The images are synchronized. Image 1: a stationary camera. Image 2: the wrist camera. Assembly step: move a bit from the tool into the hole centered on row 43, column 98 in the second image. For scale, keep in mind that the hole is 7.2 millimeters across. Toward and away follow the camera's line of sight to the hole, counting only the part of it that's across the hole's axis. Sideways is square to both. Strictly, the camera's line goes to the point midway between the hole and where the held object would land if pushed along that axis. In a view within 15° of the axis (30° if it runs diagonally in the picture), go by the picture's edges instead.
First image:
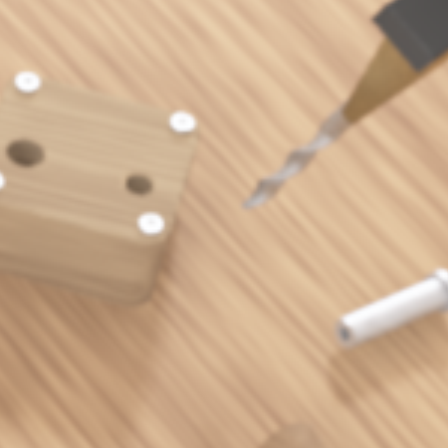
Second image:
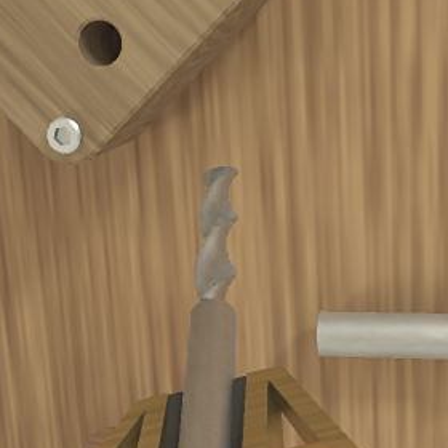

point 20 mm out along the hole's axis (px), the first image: [155, 127]
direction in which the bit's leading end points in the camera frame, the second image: [0.05, -0.51, 0.86]

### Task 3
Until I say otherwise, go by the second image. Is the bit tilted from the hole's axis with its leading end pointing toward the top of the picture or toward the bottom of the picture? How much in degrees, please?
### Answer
20.2° up

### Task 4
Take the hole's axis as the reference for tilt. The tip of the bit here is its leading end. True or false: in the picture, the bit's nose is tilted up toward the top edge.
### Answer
True
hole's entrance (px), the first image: [139, 183]
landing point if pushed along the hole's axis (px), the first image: [246, 211]
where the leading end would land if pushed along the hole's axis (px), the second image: [224, 171]
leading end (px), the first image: [249, 204]
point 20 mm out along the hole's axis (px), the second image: [49, 49]

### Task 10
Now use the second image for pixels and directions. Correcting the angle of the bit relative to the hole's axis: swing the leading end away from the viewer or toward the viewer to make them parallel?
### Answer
toward

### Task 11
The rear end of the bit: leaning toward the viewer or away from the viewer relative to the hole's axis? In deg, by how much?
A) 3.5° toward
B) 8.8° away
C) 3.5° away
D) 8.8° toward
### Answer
A
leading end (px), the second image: [221, 174]
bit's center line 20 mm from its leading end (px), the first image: [293, 164]
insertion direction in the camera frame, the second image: [0.24, -0.23, 0.95]

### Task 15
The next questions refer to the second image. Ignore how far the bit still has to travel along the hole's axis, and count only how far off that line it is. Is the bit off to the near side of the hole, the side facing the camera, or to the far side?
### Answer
near

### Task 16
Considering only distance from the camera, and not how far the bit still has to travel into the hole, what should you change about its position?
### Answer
Move it farther from the camera

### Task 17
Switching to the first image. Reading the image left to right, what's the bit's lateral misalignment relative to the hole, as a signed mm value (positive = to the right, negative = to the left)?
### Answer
+28.0 mm

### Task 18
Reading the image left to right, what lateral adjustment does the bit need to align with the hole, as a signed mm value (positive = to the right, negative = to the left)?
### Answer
-28.0 mm
